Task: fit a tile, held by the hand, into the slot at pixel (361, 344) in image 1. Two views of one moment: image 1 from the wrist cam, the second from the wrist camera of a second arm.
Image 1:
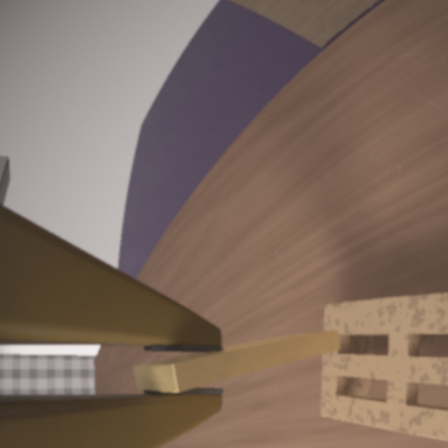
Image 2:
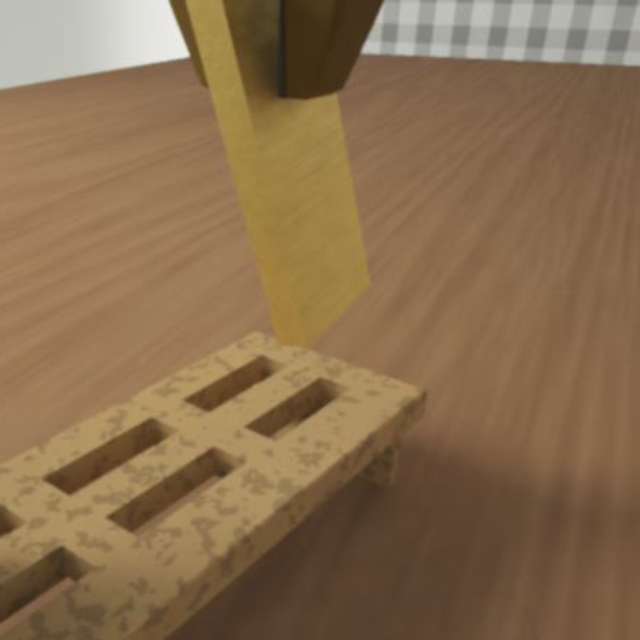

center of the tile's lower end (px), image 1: (311, 341)
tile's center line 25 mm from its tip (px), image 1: (255, 354)
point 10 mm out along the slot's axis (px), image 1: (340, 342)
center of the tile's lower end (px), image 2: (326, 314)
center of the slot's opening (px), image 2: (299, 406)
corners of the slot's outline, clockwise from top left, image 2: (243, 427), (320, 376), (351, 387), (275, 441)
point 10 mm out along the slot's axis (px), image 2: (301, 359)
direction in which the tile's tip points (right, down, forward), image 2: [0.25, 0.81, 0.53]
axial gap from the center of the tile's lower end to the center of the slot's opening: 16 mm
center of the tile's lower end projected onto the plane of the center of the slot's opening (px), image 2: (321, 391)
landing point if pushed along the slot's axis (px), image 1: (347, 344)

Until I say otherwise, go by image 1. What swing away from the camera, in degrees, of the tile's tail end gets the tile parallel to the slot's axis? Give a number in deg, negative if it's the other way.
11

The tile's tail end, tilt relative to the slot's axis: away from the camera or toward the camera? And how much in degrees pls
11° toward

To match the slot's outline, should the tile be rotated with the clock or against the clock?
with

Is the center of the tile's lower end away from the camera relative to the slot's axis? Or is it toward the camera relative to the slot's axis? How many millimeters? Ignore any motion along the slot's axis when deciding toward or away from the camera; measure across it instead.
7 mm away

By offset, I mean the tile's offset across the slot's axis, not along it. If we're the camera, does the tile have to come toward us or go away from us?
toward us

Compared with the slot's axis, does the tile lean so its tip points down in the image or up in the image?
up

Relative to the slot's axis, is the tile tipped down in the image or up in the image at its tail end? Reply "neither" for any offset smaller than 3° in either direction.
down

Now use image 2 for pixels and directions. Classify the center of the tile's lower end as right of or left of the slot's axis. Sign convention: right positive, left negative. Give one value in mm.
4
